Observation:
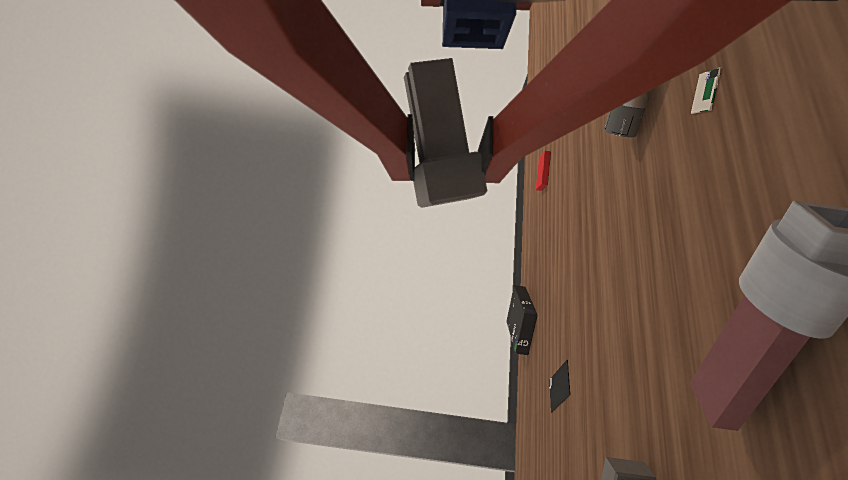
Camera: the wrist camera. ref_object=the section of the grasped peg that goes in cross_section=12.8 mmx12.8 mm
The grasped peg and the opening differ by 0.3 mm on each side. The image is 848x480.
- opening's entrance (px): [476, 32]
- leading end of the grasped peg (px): [427, 67]
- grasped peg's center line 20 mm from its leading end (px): [438, 132]
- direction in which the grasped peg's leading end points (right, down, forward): [-0.18, -0.98, -0.05]
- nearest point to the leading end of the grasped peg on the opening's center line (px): [476, 68]

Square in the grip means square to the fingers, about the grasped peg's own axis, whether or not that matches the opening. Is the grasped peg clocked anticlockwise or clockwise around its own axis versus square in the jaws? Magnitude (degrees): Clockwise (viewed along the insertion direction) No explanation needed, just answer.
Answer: 13° clockwise

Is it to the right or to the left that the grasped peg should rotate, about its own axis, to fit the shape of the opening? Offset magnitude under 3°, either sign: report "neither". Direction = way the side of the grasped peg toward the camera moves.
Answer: left

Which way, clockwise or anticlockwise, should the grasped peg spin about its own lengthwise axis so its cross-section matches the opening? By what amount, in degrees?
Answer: 10° anticlockwise

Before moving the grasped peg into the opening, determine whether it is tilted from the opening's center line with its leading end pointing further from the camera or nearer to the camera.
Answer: nearer

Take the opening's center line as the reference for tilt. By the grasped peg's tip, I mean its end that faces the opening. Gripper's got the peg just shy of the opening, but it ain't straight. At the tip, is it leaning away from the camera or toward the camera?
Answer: Toward

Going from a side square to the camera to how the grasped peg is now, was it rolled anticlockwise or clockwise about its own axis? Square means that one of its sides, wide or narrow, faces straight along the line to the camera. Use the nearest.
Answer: clockwise

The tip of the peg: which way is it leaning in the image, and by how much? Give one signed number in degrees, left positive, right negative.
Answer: 12°

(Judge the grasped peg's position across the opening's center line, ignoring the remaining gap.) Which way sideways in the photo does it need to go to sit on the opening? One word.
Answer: right

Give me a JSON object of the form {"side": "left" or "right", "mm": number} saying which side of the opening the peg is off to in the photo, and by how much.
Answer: {"side": "left", "mm": 15.0}
